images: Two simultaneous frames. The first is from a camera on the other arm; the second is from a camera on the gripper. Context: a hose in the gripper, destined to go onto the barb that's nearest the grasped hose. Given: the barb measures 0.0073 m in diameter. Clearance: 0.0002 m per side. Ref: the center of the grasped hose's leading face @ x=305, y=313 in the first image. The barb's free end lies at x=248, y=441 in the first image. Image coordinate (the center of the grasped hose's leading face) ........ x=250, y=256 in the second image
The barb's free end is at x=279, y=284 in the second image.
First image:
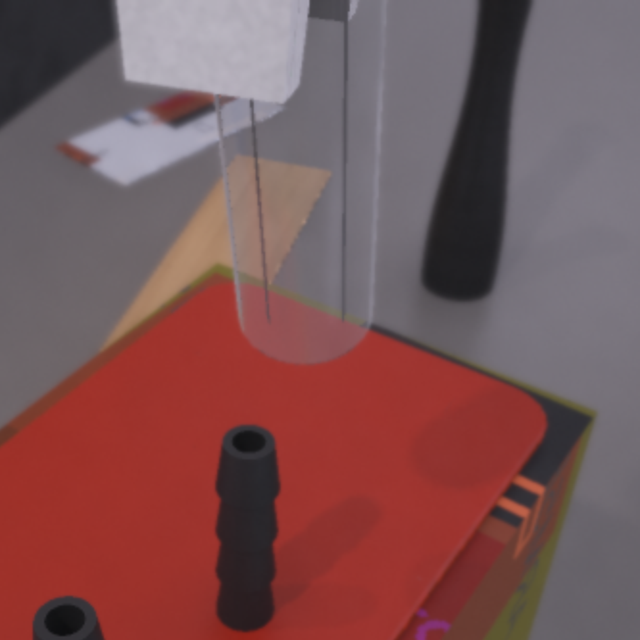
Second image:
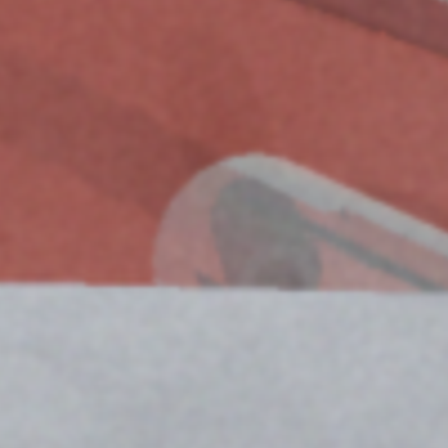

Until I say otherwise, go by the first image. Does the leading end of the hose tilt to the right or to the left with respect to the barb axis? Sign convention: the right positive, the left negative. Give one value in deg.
+4
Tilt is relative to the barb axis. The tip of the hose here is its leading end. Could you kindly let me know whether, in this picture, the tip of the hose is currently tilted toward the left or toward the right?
The tip is tilted toward the right.
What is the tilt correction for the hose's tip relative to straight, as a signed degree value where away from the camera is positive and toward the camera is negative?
-15°
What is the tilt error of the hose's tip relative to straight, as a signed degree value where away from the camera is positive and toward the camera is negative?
+15°
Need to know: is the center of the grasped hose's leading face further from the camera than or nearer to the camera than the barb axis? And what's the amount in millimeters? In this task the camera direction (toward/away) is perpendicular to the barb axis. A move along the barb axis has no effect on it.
further, 2.0 mm
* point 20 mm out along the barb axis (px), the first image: x=252, y=283
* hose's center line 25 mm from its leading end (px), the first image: x=298, y=106
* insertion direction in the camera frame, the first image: [-0.04, 0.73, 0.69]
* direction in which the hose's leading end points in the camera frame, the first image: [0.04, 0.53, 0.85]
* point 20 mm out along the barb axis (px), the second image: x=302, y=341
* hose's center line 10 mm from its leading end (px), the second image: x=302, y=285
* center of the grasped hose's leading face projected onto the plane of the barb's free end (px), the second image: x=236, y=217
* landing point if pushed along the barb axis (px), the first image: x=298, y=431
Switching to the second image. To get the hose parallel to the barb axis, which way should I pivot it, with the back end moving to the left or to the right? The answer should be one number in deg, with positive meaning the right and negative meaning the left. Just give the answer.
-15
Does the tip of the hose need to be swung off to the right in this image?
Yes.
